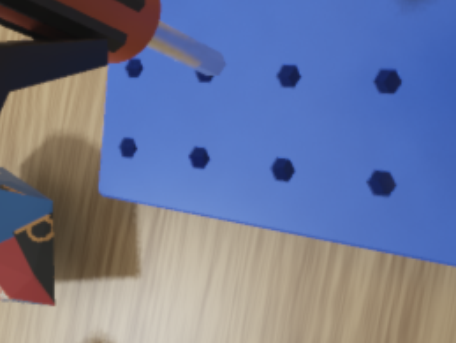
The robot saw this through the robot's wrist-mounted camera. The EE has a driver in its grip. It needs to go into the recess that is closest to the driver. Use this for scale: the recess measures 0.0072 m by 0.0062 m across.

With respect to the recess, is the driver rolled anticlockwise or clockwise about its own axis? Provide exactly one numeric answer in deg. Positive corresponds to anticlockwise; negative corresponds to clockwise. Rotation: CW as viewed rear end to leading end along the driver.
1
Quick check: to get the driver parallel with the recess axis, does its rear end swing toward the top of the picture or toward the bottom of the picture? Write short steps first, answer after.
Leading end at [215, 64]
30 mm back along its center line: [147, 30]
If it were straight, that would be at [143, 54]
The difference has a component of 23.7 px toward the top of the picture
At about 4.65 px/mm, that's 23.7 / 4.65 = 5.1 mm
Its rear end leans asin(5.1 / 30) = 10° that way, so its leading end points toward the bottom of the picture
Answer: Down
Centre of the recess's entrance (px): [288, 76]
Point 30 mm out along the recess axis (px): [236, 68]
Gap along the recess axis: 40.7 mm
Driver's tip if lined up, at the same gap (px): [215, 64]
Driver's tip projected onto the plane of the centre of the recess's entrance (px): [288, 75]
